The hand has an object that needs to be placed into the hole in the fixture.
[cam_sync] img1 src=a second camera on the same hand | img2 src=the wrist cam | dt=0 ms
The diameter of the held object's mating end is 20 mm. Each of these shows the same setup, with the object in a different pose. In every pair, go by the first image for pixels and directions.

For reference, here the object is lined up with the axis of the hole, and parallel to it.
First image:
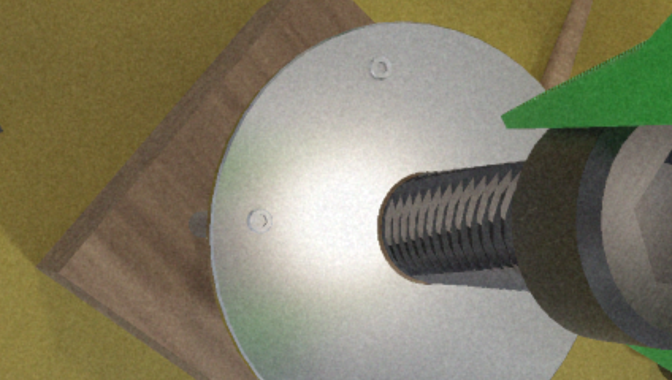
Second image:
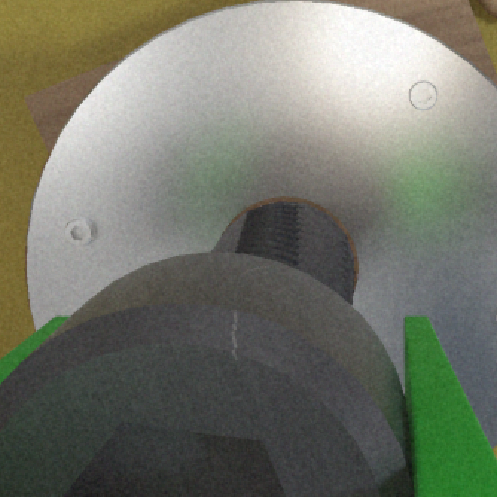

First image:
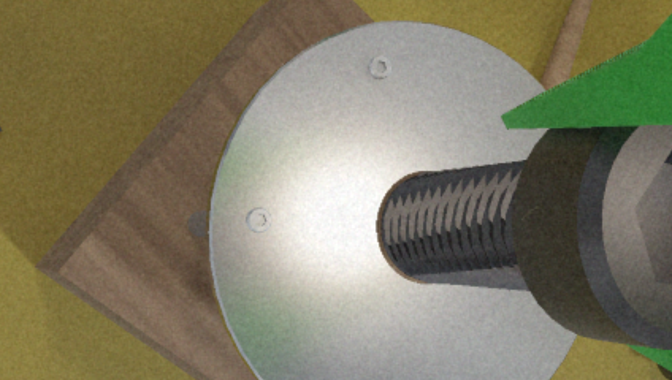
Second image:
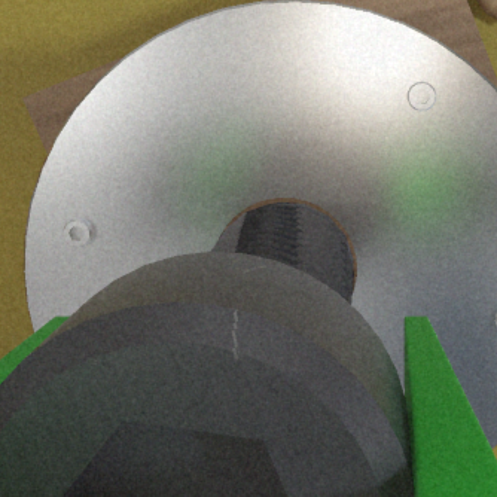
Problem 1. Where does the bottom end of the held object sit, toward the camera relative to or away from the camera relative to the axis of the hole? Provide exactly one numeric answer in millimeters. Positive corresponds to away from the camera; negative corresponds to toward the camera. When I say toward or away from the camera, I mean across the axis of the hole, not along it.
0.1

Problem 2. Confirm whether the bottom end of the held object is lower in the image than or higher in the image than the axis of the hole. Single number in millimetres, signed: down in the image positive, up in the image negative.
0.0

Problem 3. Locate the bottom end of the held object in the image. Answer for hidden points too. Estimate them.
(428, 227)

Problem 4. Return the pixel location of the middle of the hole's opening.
(428, 227)

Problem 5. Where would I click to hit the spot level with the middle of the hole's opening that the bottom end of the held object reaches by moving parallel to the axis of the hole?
(428, 227)

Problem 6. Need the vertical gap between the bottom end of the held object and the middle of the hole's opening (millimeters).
0.2 mm

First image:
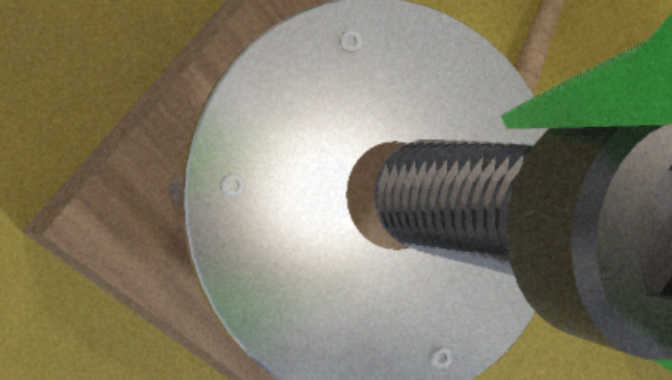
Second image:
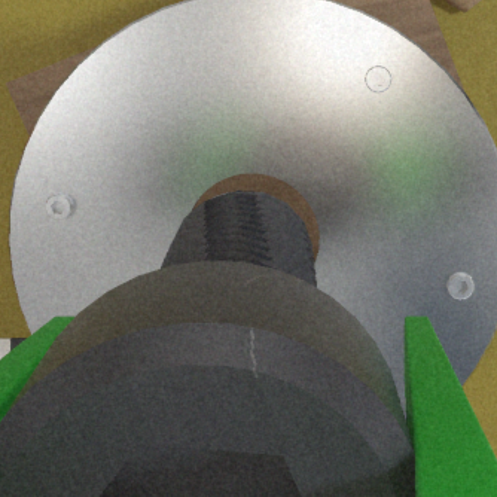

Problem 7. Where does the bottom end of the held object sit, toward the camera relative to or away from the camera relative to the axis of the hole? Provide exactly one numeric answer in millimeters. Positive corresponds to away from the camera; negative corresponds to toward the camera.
0.0

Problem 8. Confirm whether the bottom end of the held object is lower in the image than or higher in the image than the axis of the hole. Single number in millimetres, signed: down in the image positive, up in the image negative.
0.0

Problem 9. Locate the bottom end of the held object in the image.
(422, 194)

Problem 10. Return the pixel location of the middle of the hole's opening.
(396, 195)

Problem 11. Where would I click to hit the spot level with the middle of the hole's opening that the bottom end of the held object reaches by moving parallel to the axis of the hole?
(396, 195)

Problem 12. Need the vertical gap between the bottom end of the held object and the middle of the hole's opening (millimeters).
10.6 mm

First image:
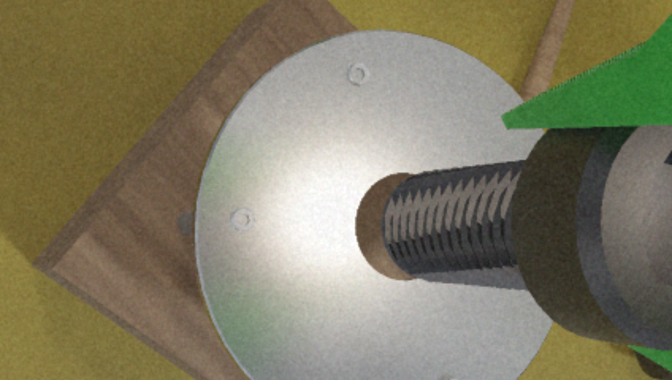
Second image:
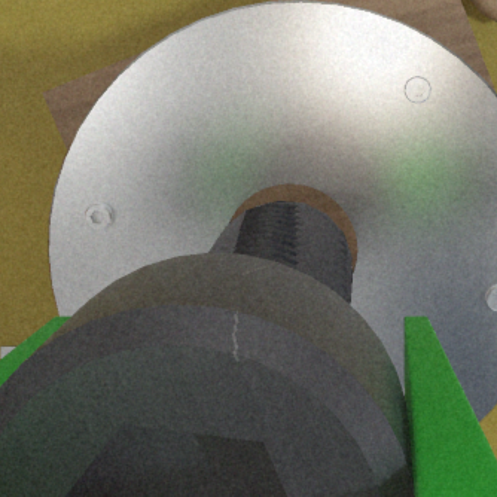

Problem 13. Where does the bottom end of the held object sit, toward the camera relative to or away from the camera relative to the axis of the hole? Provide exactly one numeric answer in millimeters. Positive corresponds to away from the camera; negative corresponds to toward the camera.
0.0

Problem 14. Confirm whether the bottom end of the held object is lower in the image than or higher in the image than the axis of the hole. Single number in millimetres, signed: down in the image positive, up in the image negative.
0.1

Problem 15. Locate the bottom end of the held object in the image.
(429, 226)

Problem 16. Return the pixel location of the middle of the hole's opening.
(405, 226)

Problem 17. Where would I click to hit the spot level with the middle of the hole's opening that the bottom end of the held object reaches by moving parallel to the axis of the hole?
(405, 227)

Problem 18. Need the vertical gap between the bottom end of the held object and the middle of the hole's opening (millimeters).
10.0 mm

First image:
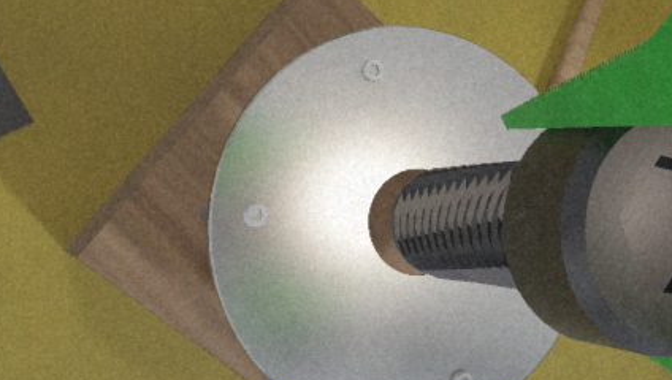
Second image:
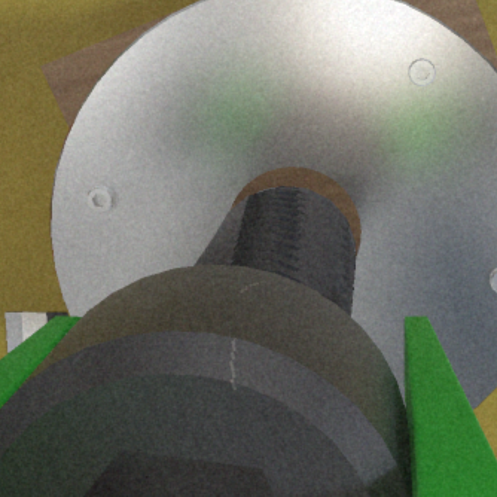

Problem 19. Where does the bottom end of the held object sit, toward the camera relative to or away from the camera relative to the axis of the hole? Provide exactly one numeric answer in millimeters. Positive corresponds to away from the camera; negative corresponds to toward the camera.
0.0

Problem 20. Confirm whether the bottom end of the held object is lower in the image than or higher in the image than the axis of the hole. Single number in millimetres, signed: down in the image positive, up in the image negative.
0.0

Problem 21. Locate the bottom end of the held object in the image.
(439, 222)

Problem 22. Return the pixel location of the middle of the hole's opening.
(418, 222)

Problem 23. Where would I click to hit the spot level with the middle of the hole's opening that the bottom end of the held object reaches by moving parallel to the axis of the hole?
(418, 222)

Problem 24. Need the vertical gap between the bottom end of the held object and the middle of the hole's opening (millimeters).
9.7 mm

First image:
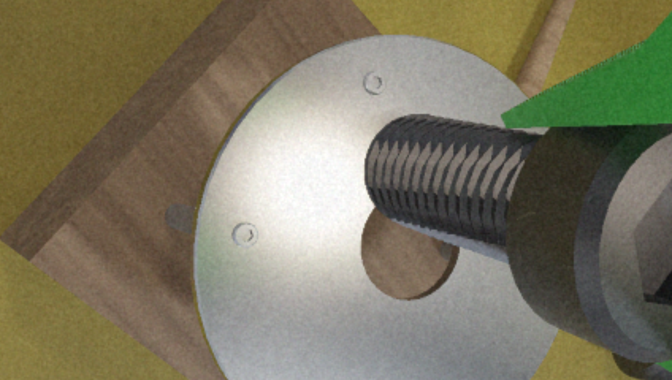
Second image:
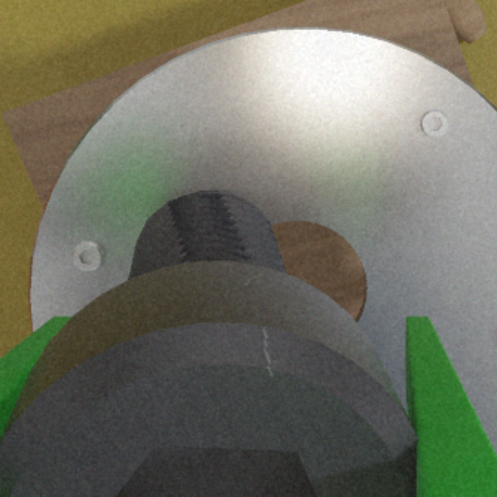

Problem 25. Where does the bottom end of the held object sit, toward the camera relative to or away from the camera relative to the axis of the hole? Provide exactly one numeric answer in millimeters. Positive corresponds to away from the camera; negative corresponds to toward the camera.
-2.7

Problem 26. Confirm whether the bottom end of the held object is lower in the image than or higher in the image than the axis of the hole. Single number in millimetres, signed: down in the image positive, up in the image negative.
-13.2

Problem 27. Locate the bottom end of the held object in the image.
(411, 169)

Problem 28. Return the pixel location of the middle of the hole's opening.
(412, 244)

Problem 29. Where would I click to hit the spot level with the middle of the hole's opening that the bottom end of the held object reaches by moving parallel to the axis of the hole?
(409, 169)

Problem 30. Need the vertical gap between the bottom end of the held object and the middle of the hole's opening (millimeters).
0.9 mm
